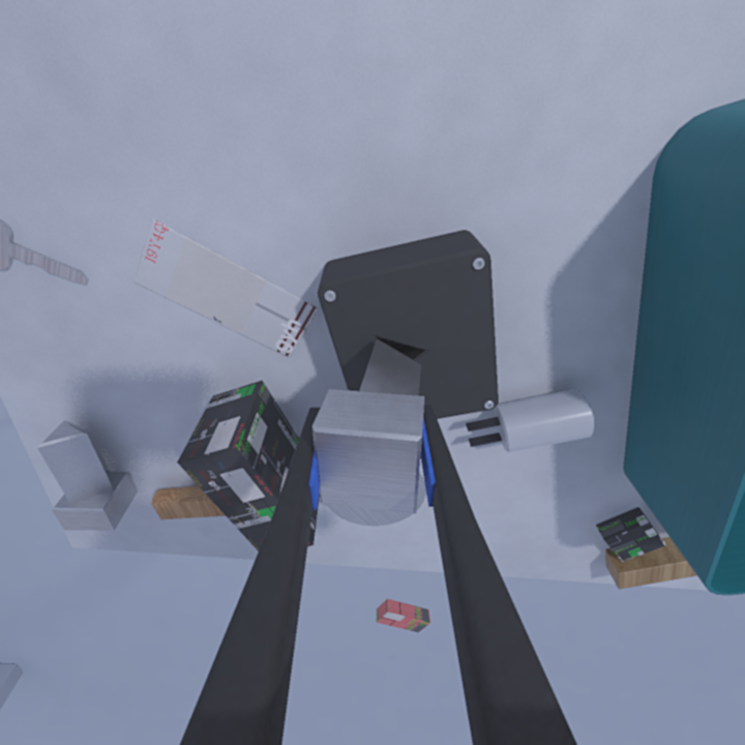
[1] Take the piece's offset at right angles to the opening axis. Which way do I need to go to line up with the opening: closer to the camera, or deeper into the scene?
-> Deeper into the scene.
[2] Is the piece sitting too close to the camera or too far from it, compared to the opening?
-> Too close
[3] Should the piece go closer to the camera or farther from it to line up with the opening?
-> Farther
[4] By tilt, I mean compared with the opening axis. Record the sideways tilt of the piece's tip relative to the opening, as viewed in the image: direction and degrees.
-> Right, 9°
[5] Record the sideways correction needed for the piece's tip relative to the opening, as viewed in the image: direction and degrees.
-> Left, 9°
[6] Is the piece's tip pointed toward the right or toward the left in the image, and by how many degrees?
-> Toward the right, 9°
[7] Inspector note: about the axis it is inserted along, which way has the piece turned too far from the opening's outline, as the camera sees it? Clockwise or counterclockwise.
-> clockwise
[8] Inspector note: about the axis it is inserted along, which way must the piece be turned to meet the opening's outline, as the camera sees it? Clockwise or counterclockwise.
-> counterclockwise
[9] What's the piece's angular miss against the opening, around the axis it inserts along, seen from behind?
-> 12 degrees clockwise
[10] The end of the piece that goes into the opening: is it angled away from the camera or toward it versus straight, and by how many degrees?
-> Away from the camera, 5°
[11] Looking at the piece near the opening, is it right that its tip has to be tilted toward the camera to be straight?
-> Yes
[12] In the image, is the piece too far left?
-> Yes
